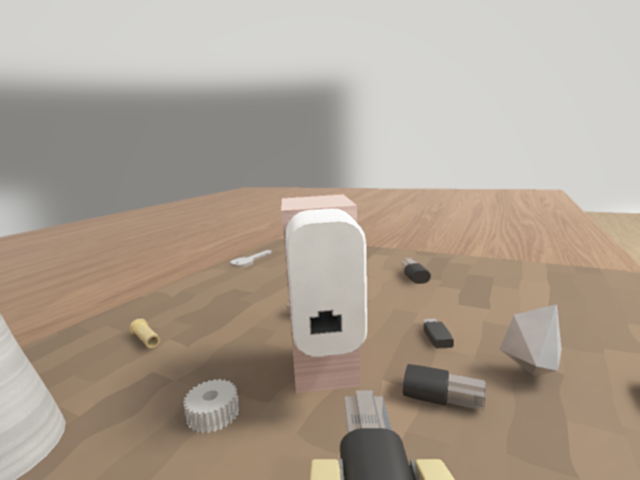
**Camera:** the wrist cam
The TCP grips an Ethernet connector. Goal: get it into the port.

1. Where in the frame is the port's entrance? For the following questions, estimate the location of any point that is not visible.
(326, 324)

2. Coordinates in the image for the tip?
(363, 404)

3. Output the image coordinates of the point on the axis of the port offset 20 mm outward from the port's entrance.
(332, 352)

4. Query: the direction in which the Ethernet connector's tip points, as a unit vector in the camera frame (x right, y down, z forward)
[-0.01, -0.29, 0.96]

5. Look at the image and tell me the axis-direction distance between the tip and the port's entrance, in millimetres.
34

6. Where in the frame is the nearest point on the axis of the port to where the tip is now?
(339, 379)

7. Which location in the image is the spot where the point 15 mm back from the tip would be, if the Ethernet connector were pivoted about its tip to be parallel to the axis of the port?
(375, 443)

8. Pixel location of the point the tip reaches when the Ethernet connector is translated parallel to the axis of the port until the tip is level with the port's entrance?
(344, 345)

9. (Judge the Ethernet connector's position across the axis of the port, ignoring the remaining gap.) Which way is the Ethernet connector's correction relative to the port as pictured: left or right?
Left

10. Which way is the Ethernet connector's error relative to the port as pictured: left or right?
Right

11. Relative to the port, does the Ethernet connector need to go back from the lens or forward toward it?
Forward toward the lens, 11 mm.

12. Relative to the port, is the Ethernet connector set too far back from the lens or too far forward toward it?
Too far back from the lens, 11 mm.

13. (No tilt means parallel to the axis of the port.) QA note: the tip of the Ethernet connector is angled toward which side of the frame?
Right

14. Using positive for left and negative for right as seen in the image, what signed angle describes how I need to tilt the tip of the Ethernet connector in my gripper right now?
5.0°

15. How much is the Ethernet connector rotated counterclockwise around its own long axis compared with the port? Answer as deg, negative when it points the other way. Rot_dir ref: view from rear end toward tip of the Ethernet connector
-2.9
